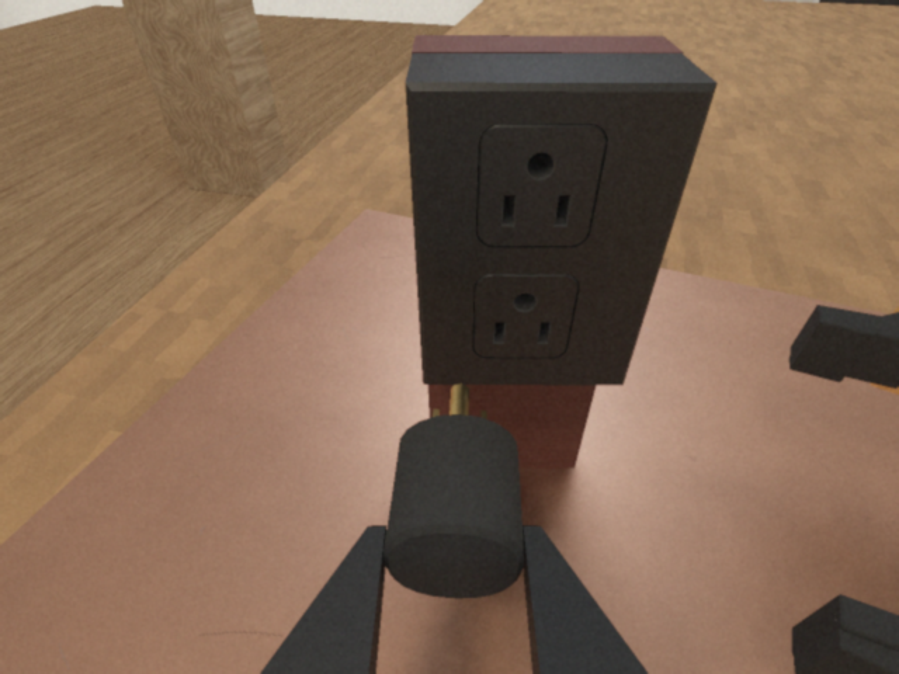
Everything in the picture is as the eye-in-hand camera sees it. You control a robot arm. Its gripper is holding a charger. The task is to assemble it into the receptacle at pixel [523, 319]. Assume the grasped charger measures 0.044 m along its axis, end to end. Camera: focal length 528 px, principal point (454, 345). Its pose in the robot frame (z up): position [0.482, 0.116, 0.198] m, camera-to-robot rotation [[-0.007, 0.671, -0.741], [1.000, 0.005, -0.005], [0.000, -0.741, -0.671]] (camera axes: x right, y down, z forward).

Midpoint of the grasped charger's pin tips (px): (460, 404)
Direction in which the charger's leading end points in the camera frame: [0.04, -0.68, 0.73]
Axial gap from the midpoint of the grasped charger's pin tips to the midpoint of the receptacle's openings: 20.8 mm
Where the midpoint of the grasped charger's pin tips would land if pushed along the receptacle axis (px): (460, 350)

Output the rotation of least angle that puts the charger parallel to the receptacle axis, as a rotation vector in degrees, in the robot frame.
[0, -1, 2]

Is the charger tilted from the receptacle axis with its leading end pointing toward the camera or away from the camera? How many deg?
Toward, 1°

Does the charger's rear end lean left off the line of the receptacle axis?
Yes

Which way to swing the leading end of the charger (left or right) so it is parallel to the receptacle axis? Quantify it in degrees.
Left, 2°

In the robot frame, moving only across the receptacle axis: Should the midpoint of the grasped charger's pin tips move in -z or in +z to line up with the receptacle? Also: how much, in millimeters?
+z, 12.0 mm

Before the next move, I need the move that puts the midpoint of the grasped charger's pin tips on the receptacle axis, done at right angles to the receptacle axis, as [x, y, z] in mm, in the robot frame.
[0.0, 17.5, 12.0]

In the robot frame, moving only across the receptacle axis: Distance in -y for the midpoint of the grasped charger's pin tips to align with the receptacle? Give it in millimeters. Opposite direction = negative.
-17.5

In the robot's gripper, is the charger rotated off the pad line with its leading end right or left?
Right

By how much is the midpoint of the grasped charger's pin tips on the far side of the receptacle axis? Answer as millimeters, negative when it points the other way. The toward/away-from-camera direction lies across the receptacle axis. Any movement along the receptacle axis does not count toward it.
10.3
